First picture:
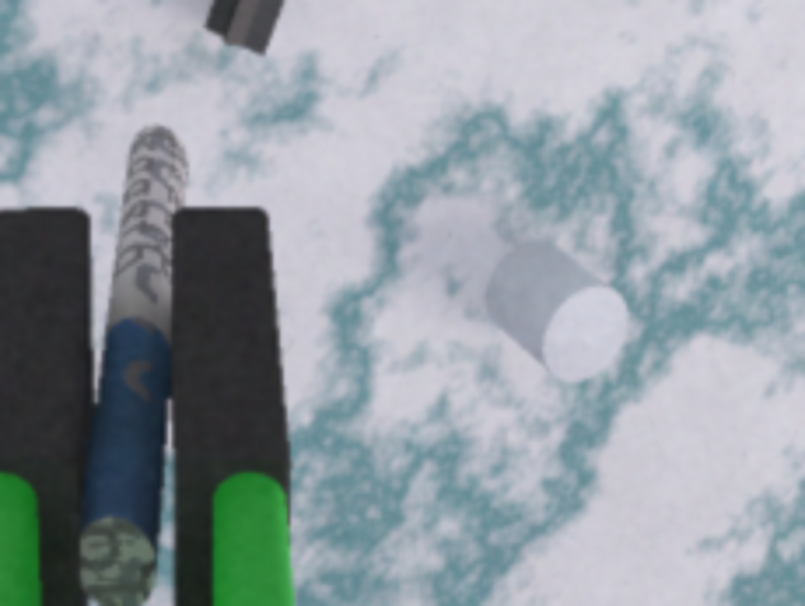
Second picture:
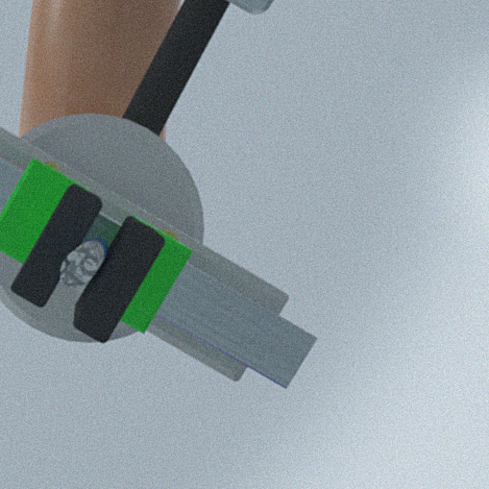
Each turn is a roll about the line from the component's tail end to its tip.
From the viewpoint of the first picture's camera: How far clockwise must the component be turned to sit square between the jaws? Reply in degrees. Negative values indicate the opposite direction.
7.2

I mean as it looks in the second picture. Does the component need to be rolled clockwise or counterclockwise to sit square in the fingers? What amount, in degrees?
Counterclockwise, 7.2 degrees

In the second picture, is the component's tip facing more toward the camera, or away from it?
Toward

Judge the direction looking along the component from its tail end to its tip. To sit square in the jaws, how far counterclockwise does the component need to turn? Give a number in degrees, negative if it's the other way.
-7.2

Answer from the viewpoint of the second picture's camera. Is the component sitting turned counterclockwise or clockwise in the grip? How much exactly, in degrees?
Clockwise, 7.2 degrees
